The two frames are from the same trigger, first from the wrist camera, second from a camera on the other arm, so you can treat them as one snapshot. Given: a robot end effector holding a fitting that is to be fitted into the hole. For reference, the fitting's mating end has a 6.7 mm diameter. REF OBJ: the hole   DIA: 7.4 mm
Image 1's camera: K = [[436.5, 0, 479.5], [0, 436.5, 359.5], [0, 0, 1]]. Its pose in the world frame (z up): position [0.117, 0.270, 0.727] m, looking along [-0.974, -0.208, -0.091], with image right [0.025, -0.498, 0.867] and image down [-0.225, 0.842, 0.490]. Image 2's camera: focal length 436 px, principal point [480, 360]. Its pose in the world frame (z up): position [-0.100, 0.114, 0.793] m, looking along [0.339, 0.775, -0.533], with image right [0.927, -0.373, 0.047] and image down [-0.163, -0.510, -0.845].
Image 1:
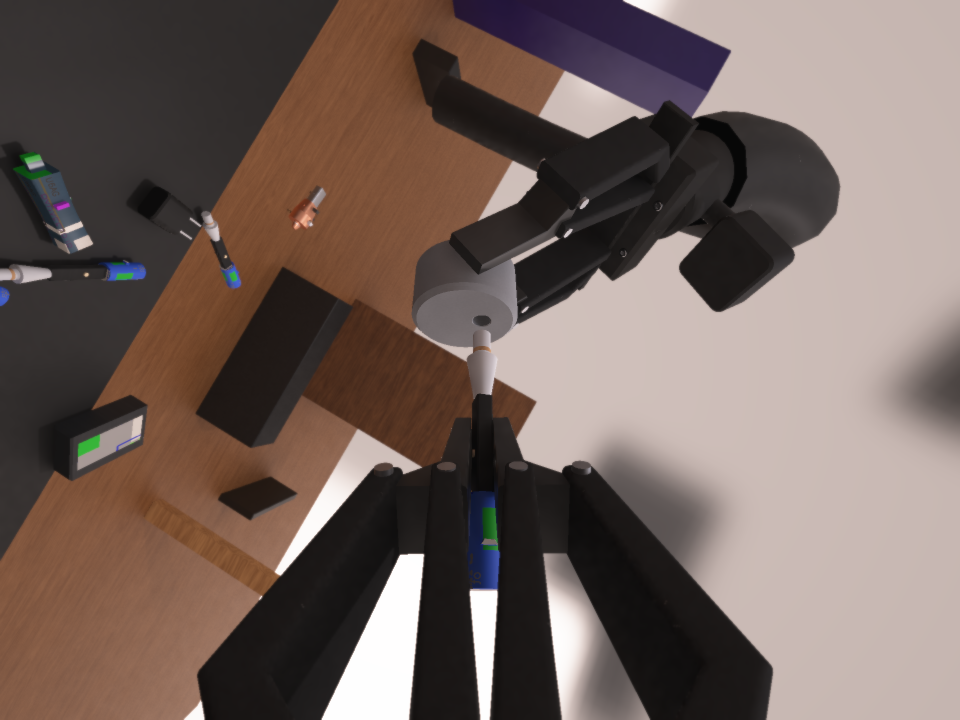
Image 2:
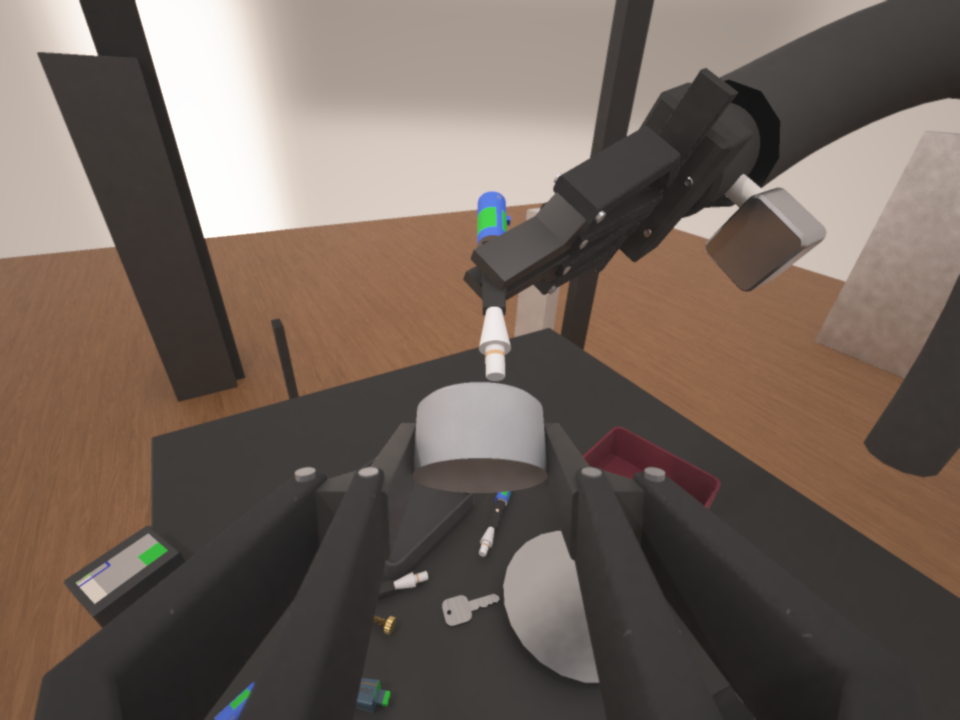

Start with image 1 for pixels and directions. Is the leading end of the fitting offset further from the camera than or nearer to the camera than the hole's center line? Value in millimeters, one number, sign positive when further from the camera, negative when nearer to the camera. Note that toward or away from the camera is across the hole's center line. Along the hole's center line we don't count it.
-3.8
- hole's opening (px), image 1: [481, 321]
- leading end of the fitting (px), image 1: [481, 334]
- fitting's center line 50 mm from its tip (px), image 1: [482, 460]
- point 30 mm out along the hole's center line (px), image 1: [482, 387]
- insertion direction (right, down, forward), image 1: [-0.01, -0.86, 0.52]
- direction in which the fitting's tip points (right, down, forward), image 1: [0.00, -0.86, 0.51]
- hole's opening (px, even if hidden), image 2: [485, 399]
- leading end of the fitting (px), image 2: [495, 376]
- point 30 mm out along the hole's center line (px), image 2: [484, 324]
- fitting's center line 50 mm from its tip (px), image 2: [493, 266]
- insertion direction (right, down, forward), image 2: [0.00, 0.87, -0.49]
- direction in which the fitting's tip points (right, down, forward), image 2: [0.00, 0.87, -0.50]
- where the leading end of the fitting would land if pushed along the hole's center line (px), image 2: [496, 400]
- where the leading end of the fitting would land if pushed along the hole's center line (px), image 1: [481, 315]
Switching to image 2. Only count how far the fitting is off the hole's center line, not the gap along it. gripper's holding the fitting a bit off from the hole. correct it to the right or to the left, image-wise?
to the left
